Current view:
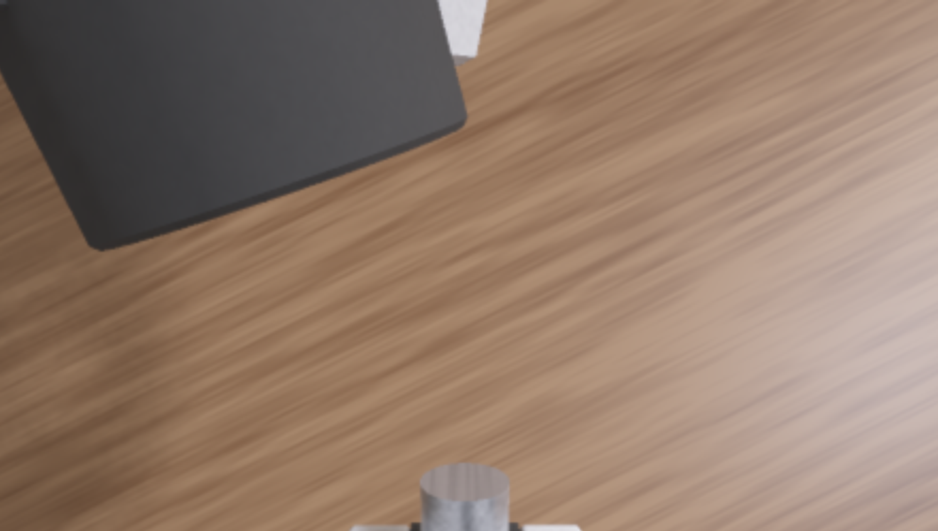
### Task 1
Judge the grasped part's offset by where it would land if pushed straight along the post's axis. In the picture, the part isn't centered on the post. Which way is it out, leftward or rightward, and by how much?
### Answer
Leftward, 18 mm

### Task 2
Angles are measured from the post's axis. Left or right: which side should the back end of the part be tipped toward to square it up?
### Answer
Right

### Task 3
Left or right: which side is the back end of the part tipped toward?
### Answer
Left

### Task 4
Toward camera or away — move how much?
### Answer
25 mm toward the camera.

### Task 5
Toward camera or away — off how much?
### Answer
25 mm away from the camera.
